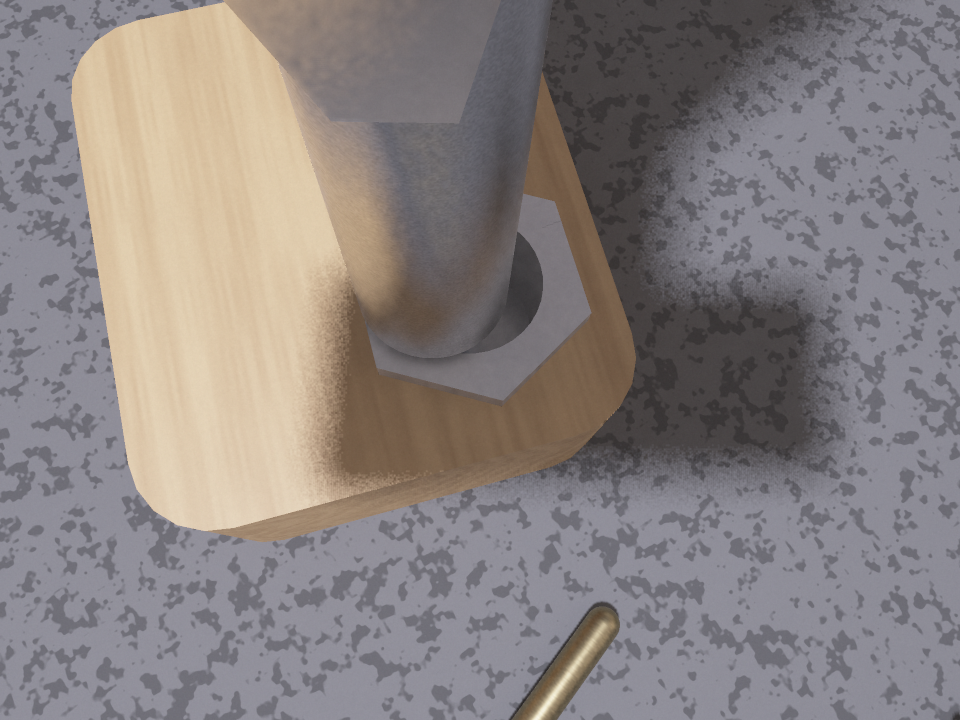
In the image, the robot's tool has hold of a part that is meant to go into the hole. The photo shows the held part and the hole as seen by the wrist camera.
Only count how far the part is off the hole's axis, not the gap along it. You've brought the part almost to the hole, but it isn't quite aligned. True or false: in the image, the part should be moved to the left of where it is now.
False

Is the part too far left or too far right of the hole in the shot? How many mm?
Left, 5 mm

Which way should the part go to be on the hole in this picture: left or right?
right

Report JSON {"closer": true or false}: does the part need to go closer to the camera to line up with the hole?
{"closer": false}

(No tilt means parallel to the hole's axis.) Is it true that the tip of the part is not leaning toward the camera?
No
